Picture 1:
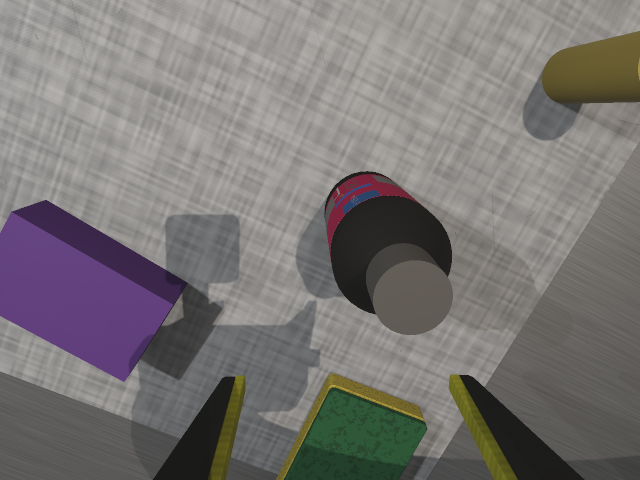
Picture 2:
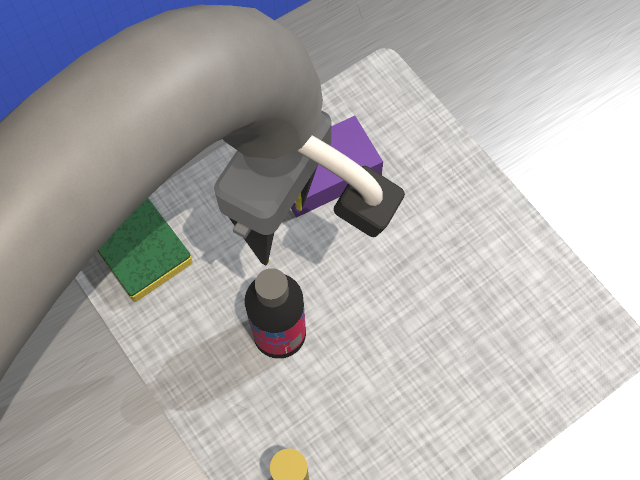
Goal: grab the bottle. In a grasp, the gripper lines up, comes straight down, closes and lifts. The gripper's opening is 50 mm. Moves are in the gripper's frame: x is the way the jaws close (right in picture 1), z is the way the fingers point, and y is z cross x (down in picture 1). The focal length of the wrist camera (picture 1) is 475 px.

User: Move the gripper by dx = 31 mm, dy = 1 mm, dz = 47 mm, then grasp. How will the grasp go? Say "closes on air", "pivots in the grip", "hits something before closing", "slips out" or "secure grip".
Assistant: closes on air

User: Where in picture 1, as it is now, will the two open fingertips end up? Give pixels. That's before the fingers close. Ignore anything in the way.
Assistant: (354, 307) and (498, 307)

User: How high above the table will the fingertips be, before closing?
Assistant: 146 mm
